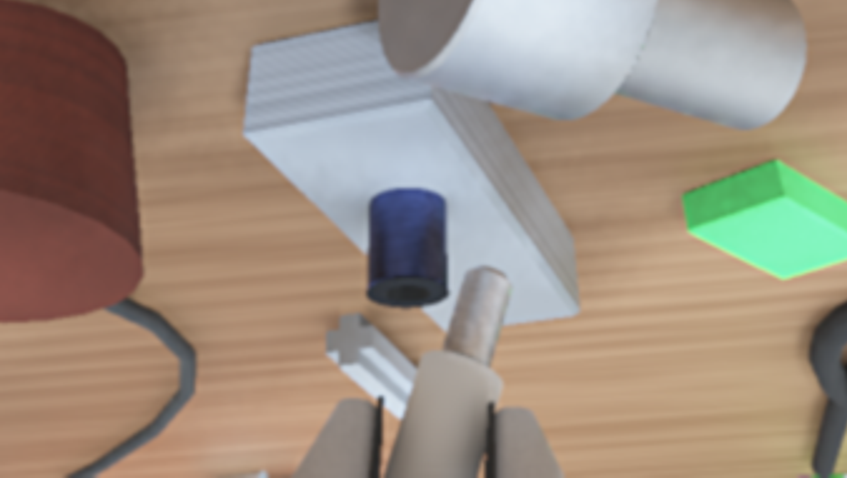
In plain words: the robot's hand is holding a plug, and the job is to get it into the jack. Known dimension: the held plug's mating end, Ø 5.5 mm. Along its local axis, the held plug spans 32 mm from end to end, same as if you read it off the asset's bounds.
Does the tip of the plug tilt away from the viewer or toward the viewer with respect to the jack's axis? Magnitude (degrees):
Away, 4 deg
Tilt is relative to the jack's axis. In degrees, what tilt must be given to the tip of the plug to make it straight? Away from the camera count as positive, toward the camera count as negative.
-4°
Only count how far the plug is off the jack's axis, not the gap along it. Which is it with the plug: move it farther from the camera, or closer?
Move it farther from the camera, 20 mm.
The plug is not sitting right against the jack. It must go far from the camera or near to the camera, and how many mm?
Far from the camera, by 20 mm.
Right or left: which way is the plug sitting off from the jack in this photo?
right
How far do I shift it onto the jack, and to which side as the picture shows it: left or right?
10 mm to the left
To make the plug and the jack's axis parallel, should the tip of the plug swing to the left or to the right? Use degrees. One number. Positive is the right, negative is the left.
-19
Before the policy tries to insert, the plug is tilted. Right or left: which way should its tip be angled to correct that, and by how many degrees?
Left, 19 degrees
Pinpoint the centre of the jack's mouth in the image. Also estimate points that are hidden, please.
[407, 293]
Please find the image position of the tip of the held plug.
[490, 274]
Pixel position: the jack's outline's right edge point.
[430, 292]
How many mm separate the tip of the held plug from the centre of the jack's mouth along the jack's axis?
5 mm
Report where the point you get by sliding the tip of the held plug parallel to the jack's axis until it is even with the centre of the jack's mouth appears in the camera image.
[488, 228]
